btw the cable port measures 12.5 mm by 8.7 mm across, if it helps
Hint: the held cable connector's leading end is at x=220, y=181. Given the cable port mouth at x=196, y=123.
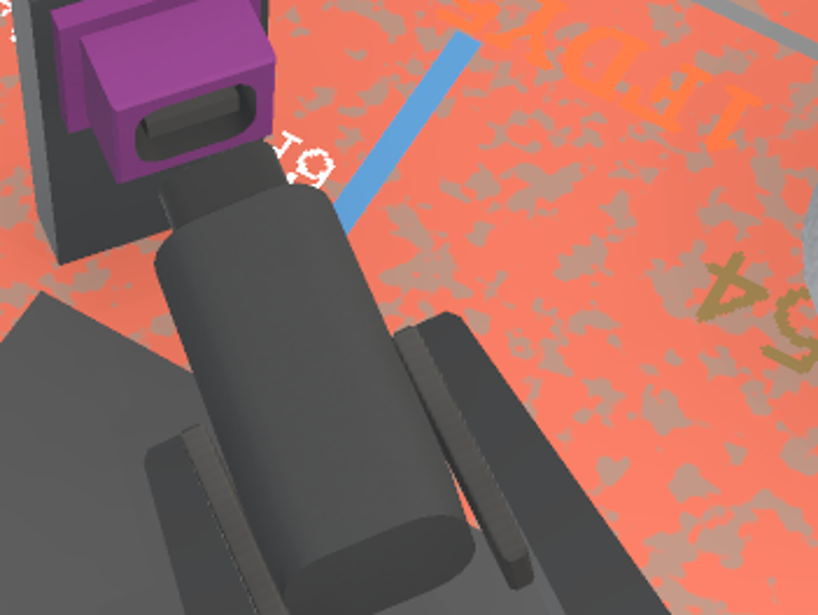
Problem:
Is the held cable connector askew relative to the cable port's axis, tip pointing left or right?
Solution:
right

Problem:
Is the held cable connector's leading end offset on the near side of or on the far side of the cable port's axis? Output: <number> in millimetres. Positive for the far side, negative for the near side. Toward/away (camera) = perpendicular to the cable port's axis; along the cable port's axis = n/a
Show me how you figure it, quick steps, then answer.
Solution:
Tip at x=220, y=181, cable port at x=196, y=123
Gap along the axis ≈ 6.5 mm
Pushed straight in, it lands at x=195, y=128
Its miss has a component of 4.5 px to the far side
Scale that way ≈ 5.65 px/mm
Offset = 4.5 / 5.65 = 0.8 mm
Answer: 0.8

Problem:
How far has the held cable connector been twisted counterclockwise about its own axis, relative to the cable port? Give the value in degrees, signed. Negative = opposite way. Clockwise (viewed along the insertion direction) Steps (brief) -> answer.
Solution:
Across its tip, its midline runs from x=163, y=205 to x=277, y=157
Matched to the cable port, that would run from x=161, y=196 to x=279, y=166
So it's rolled about 13° counterclockwise
Answer: 13

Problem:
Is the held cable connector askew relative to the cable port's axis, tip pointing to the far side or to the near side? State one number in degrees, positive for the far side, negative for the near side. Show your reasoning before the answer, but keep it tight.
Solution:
Tip at x=220, y=181
30 mm back along its center line: x=318, y=421
If it were straight, that would be at x=342, y=441
The difference has a component of 23.5 px to the near side
At about 4.6 px/mm, that's 23.5 / 4.6 = 5.1 mm
Its back end leans asin(5.1 / 30) = 10° that way, so its tip points to the far side
Answer: 10
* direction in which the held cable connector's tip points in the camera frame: [-0.29, -0.78, 0.56]
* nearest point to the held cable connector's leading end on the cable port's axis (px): x=220, y=176
